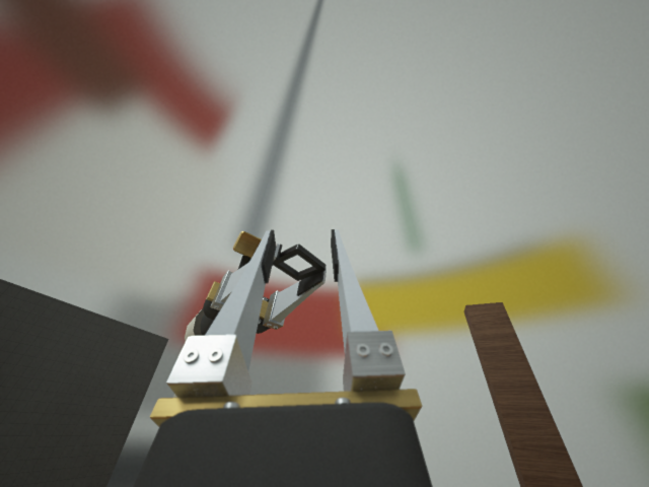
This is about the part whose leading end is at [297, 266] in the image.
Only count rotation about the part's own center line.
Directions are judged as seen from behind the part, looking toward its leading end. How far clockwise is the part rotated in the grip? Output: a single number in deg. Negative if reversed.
-13
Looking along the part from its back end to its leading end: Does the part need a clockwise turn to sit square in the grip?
yes
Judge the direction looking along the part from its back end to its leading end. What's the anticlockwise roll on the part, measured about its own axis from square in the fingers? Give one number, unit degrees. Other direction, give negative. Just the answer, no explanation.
+13
